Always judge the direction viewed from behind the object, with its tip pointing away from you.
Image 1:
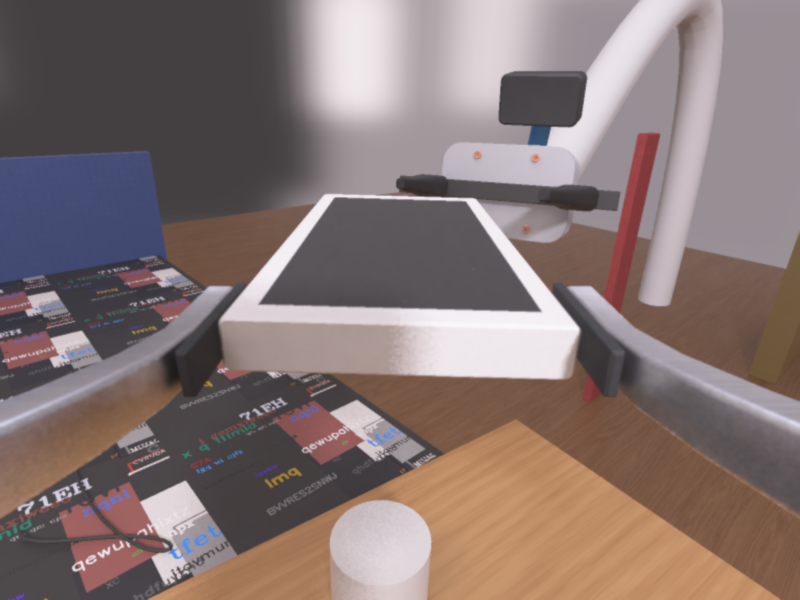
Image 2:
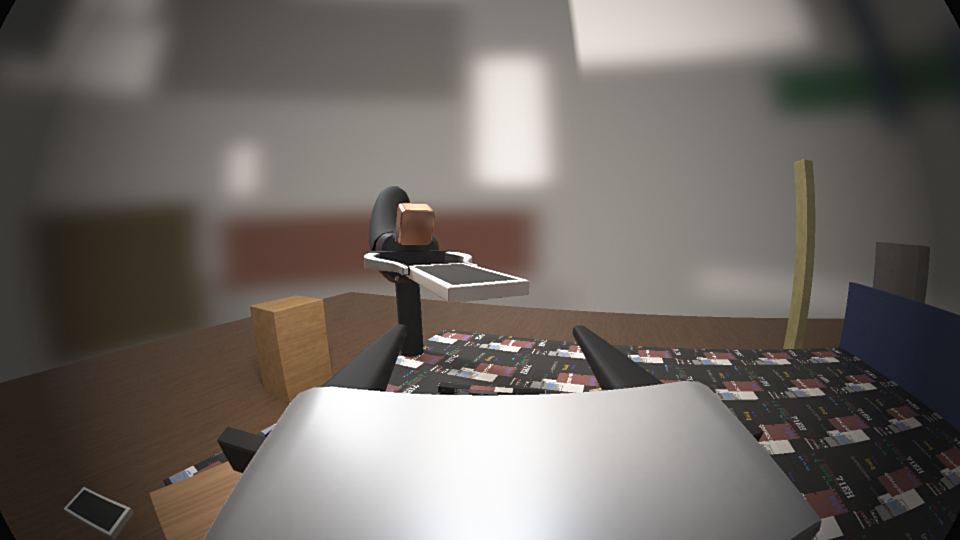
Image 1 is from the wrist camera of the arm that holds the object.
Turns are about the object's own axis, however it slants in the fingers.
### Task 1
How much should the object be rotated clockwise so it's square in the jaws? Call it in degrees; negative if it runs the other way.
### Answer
-2
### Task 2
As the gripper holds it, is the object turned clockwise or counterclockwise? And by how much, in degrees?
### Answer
2° clockwise
